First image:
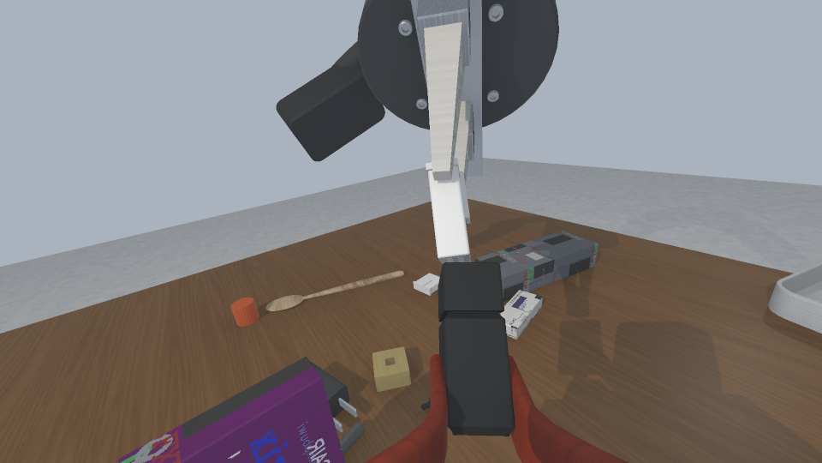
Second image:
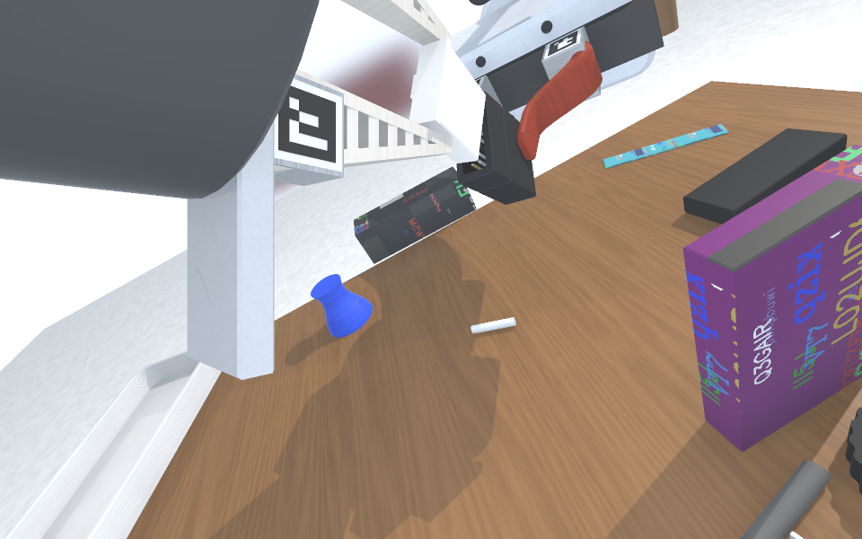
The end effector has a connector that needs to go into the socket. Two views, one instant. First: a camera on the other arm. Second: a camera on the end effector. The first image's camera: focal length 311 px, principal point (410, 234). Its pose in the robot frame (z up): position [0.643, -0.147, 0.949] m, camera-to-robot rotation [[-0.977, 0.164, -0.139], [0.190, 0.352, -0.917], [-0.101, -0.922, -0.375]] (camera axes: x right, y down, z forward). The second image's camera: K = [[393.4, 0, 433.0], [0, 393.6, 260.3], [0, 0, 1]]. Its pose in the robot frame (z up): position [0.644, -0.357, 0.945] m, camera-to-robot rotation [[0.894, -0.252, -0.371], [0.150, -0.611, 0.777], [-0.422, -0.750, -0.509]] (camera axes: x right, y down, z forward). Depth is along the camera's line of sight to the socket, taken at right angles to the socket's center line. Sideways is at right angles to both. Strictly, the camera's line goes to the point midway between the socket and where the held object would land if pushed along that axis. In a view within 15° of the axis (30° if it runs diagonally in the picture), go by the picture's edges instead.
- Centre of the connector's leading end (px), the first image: (456, 262)
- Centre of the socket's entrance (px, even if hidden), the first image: (464, 275)
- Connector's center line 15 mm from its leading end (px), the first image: (450, 214)
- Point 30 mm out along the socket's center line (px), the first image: (459, 185)
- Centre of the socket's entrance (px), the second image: (471, 137)
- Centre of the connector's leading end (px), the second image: (470, 129)
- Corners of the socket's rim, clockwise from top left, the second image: (457, 109), (479, 99), (486, 167), (463, 175)
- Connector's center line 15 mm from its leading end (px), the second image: (449, 104)
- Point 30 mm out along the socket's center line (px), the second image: (416, 101)
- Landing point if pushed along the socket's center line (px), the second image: (476, 133)
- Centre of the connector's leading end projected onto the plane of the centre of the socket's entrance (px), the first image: (457, 275)
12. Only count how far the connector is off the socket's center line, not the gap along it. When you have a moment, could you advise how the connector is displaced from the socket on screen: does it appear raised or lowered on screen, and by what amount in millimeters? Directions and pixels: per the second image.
Raised, 2 mm
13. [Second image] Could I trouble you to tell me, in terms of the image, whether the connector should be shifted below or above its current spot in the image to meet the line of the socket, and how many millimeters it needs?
Below, 2 mm
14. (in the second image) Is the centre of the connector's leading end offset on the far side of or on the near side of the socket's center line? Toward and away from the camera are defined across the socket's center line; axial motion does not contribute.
Near side
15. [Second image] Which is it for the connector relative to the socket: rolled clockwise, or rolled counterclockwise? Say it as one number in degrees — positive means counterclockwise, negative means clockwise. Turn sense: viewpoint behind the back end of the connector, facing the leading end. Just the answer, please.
-10
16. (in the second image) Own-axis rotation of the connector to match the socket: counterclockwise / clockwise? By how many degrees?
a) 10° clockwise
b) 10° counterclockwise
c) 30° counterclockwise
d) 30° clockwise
b
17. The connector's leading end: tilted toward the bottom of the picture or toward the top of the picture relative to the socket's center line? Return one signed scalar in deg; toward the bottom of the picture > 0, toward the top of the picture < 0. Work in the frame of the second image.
9
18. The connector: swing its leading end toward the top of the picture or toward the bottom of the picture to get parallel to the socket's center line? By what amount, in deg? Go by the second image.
Up, 9°
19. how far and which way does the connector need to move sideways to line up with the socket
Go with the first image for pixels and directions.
2 mm right
